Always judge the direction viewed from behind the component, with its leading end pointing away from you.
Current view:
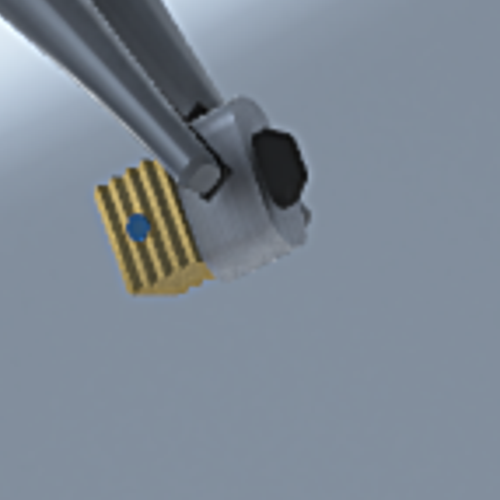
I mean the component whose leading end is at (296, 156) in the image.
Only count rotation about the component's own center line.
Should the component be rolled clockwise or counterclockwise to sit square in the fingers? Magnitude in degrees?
19° counterclockwise
